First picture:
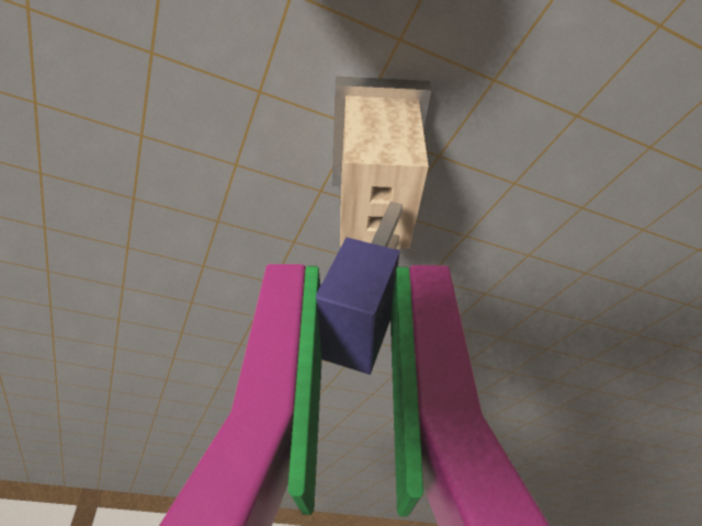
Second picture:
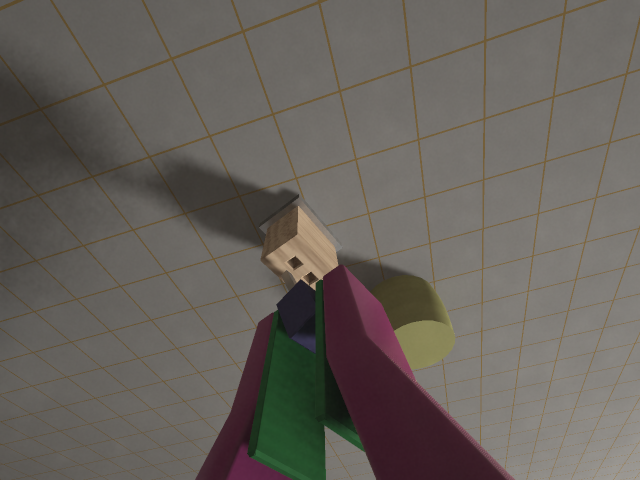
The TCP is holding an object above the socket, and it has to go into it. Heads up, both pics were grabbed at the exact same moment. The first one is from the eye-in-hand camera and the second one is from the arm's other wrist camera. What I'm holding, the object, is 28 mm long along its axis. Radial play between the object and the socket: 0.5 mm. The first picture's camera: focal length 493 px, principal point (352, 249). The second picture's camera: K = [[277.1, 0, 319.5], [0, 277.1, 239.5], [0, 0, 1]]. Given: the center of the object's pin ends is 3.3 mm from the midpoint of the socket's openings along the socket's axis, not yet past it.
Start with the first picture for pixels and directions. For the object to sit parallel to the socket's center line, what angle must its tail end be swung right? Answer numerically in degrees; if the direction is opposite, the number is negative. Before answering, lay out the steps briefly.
Tip at (394, 223)
20 mm back along its center line: (360, 301)
If it were straight, that would be at (400, 312)
The difference has a component of 39.0 px left
At about 6.07 px/mm, that's 39.0 / 6.07 = 6.4 mm
Its tail end leans asin(6.4 / 20) = 19° that way, so its tip points right
Answer: +19
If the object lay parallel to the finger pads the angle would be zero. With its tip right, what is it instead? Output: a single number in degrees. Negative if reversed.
+19
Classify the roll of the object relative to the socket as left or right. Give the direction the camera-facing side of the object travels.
left
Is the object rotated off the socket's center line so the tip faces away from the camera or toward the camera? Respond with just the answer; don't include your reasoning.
away
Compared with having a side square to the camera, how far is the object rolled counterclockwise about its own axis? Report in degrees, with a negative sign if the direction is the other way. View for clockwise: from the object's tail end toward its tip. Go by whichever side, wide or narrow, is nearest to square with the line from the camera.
+13
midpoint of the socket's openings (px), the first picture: (380, 210)
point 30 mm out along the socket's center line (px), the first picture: (386, 348)
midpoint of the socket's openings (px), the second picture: (302, 271)
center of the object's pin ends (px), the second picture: (295, 281)
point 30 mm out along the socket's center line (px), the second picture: (302, 351)
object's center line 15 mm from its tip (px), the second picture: (310, 308)
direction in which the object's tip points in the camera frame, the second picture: [-0.35, -0.35, 0.87]
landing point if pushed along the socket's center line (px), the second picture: (295, 275)
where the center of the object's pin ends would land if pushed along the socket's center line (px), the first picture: (393, 211)
